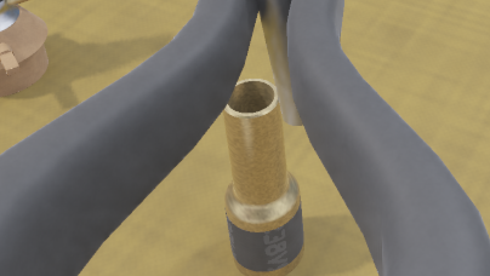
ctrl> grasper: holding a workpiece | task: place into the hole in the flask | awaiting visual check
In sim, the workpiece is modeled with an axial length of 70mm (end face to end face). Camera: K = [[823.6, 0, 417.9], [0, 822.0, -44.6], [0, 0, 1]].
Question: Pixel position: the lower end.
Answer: (301, 112)
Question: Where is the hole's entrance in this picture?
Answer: (250, 96)
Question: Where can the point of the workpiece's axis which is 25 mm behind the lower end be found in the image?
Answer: (279, 10)
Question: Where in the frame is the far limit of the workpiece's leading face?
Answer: (299, 100)
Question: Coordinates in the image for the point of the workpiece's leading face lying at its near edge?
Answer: (302, 125)
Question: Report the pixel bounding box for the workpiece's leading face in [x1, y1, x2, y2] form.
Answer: [282, 100, 319, 126]
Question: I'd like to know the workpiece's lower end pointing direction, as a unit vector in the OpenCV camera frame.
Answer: [0.08, 0.84, 0.53]
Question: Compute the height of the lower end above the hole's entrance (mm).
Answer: 24.0 mm
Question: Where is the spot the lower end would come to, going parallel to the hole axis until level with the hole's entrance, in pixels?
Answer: (307, 195)
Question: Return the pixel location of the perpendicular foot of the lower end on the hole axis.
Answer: (241, 18)
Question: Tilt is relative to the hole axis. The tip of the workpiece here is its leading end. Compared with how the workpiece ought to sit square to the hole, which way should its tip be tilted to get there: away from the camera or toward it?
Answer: Away from the camera
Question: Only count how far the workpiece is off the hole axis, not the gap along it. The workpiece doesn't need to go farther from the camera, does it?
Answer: Yes, it does.
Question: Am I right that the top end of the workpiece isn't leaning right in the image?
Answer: Yes
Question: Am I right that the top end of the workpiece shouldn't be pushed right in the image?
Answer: No
